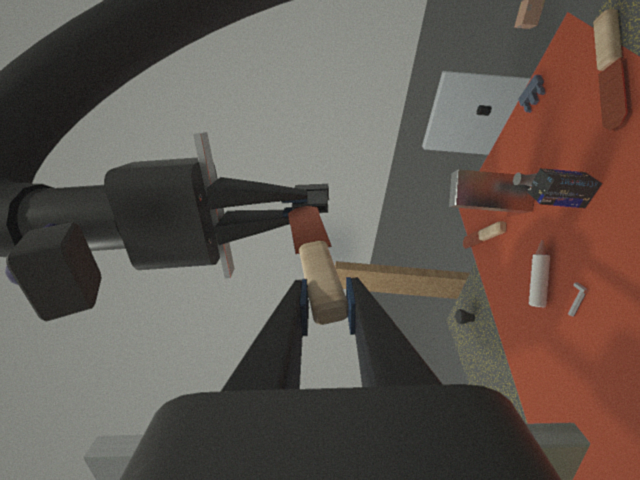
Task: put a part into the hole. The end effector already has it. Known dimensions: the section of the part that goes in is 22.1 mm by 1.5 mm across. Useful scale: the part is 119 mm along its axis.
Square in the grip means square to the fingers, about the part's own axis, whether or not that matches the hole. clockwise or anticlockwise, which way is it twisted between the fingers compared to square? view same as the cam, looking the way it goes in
anticlockwise
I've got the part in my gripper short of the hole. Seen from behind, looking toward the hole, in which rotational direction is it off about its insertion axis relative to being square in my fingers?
Counter-clockwise
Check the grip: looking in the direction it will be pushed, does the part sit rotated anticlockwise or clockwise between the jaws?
It sits rotated anticlockwise between the jaws.
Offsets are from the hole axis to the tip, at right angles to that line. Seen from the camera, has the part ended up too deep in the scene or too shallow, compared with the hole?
Too shallow
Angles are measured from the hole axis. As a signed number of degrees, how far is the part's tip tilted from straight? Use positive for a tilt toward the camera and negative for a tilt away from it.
+4°
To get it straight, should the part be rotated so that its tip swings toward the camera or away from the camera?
Away from the camera
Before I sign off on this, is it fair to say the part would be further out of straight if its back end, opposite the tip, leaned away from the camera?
Yes
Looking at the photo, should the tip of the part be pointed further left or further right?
It should be pointed further right.
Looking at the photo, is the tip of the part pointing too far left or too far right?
It's pointing too far left.
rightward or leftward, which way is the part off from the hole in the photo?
leftward
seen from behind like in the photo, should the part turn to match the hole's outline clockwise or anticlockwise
clockwise
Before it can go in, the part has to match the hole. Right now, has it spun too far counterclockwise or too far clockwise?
counterclockwise
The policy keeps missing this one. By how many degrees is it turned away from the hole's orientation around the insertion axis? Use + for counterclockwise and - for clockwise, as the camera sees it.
6°
